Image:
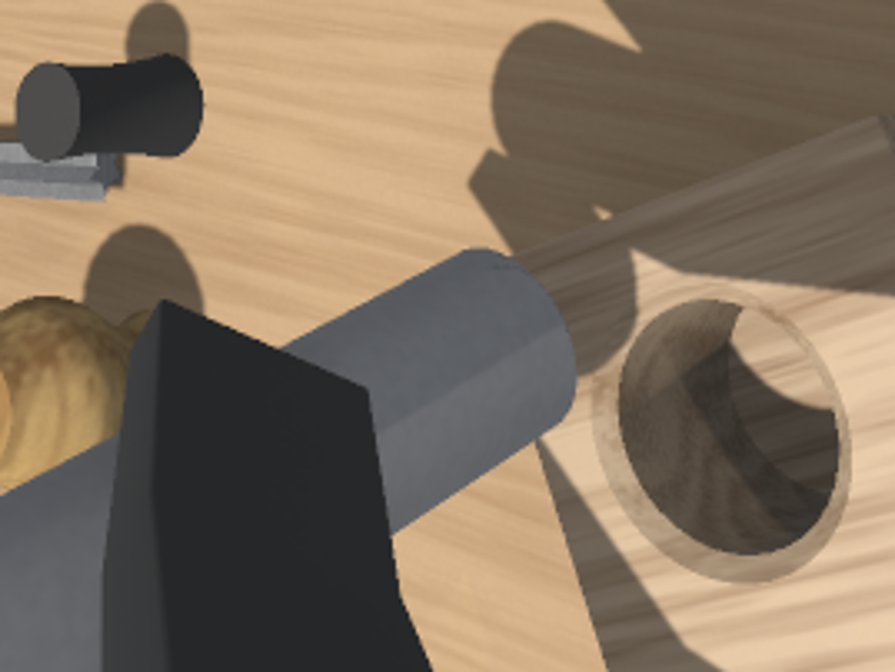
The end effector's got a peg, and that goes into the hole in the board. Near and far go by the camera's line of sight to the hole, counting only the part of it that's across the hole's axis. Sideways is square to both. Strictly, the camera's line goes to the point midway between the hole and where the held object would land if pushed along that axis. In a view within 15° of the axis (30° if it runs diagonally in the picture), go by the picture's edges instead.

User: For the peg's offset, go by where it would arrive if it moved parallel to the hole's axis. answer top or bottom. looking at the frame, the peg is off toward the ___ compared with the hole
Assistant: top

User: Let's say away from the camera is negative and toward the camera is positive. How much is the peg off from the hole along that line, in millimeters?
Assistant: -11.0 mm

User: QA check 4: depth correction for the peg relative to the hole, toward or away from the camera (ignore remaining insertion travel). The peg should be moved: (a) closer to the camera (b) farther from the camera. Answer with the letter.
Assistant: a

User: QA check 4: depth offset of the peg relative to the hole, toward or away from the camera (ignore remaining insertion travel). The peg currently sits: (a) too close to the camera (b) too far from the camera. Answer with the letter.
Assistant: b

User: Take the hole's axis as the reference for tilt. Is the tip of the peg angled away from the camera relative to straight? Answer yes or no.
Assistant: no

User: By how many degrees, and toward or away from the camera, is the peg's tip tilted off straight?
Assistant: 16 degrees, toward the camera.

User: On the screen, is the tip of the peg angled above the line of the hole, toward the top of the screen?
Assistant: Yes

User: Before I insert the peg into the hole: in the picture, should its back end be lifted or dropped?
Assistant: Lifted

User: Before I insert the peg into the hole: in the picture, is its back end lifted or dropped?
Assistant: Dropped
